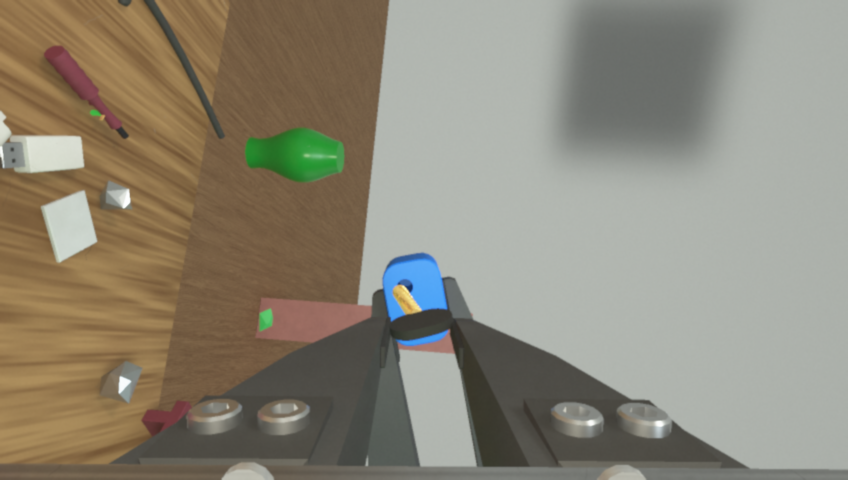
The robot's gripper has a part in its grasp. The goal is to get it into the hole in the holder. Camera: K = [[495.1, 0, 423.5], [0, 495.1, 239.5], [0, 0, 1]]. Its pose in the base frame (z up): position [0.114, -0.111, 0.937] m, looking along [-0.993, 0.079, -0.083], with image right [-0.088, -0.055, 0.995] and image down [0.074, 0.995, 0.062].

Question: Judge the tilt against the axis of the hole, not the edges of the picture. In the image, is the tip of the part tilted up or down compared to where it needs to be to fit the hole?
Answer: up

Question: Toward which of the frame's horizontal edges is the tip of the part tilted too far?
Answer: Toward the top edge

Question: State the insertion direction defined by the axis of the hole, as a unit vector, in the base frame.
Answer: [-0.99, 0.00, -0.11]

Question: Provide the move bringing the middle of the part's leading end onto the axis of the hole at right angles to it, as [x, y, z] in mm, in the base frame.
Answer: [-0.2, 0.3, 1.9]

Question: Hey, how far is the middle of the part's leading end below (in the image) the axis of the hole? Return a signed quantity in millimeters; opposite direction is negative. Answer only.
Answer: 0

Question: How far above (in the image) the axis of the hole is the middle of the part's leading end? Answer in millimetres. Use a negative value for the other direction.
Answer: 0

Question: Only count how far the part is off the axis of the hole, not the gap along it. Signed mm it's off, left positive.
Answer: 2 mm
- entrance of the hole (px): [404, 287]
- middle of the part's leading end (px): [399, 291]
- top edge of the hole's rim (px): [404, 279]
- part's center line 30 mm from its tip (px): [418, 319]
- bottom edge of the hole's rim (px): [404, 295]
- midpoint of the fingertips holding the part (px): [420, 325]
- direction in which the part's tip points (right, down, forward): [-0.24, -0.18, 0.95]
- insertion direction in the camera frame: [-0.02, -0.08, 1.00]
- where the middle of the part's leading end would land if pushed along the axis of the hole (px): [399, 286]
